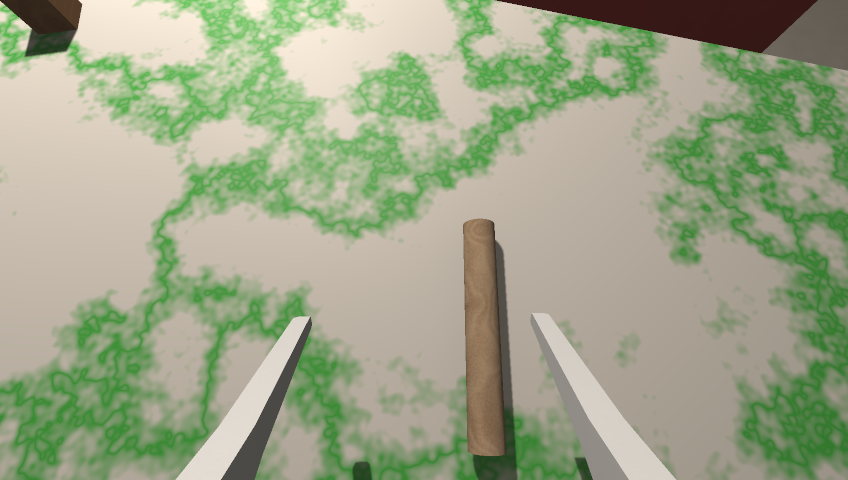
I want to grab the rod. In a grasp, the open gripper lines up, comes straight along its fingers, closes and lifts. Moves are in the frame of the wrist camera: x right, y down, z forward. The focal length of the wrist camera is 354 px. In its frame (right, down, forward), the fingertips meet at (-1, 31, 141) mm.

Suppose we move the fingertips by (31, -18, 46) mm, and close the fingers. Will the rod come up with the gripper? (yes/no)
yes

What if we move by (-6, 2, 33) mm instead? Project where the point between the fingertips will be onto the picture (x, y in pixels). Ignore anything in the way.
(410, 307)

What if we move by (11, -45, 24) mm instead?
(444, 210)

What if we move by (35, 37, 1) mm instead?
(507, 410)

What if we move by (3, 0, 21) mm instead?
(427, 308)

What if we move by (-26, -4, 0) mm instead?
(355, 308)
